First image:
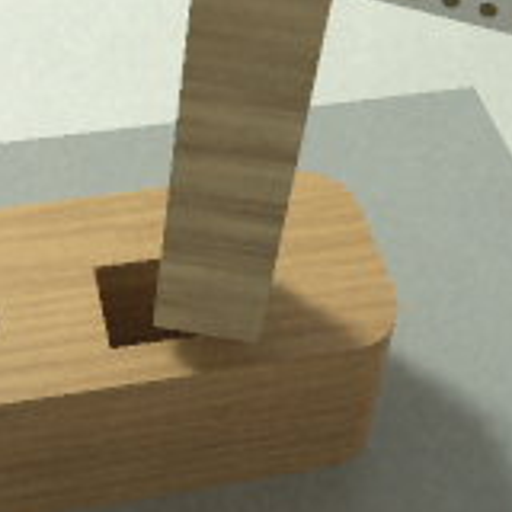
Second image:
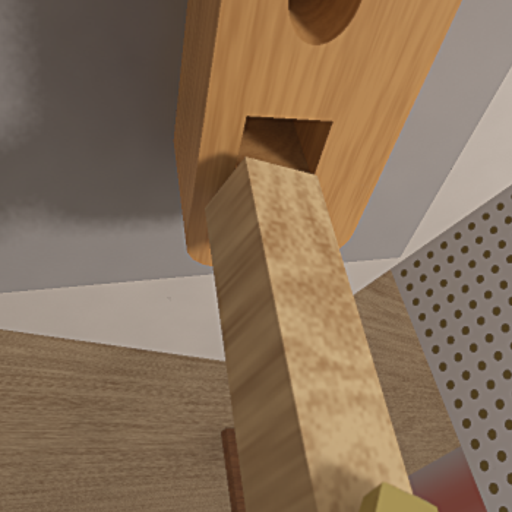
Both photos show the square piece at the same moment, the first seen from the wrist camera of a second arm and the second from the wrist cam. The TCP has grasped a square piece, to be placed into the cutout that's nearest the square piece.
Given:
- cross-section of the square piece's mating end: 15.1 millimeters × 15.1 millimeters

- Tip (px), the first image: [211, 295]
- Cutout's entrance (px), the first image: [153, 299]
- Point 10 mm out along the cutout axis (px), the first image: [154, 254]
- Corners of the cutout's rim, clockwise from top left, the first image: [93, 267], [194, 253], [216, 333], [109, 349]
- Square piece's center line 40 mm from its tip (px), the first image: [245, 84]
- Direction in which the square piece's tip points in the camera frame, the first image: [-0.09, 0.70, 0.70]
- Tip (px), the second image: [261, 190]
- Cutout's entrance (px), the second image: [282, 150]
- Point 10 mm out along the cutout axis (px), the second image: [294, 190]
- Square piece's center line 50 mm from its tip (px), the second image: [323, 475]
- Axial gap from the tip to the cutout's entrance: 2 mm
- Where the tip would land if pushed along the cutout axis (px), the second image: [259, 180]
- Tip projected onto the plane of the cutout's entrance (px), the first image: [210, 306]

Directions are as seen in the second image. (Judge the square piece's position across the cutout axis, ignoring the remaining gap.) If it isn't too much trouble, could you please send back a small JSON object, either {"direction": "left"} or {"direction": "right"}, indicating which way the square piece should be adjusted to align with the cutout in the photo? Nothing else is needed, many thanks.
{"direction": "right"}

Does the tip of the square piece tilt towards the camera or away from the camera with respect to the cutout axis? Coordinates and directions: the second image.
Towards

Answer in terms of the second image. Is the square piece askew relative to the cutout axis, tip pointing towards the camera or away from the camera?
Towards

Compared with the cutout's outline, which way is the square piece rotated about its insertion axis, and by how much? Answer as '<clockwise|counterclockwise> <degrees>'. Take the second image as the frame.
clockwise 19.0

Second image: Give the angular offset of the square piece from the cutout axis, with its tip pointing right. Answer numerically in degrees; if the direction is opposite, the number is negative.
+1.4

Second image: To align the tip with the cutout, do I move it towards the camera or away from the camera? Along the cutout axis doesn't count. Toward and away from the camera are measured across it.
Towards

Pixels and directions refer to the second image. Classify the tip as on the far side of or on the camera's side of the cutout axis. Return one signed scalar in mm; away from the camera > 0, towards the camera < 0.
+6
